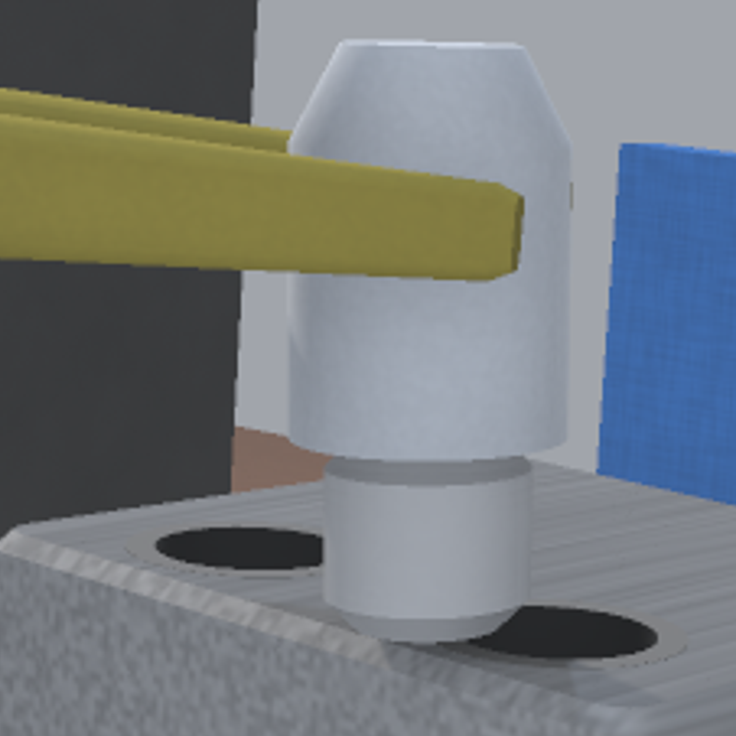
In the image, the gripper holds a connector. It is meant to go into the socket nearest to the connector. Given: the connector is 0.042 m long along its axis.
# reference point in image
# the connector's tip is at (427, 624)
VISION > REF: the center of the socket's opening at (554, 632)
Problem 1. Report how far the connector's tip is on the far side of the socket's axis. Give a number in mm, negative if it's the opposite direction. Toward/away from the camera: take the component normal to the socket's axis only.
-5.5
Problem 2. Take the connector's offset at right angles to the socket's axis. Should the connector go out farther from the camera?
Yes
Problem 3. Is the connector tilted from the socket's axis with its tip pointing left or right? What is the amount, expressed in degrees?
3 degrees right
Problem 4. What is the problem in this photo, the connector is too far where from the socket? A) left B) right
A
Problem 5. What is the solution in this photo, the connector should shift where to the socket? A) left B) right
B
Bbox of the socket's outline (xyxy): [450, 606, 658, 660]
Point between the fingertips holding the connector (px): (544, 224)
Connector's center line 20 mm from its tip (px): (429, 354)
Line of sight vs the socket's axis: 75 degrees
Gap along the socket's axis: 1.5 mm
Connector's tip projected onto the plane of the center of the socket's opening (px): (426, 645)
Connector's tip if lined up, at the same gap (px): (555, 612)
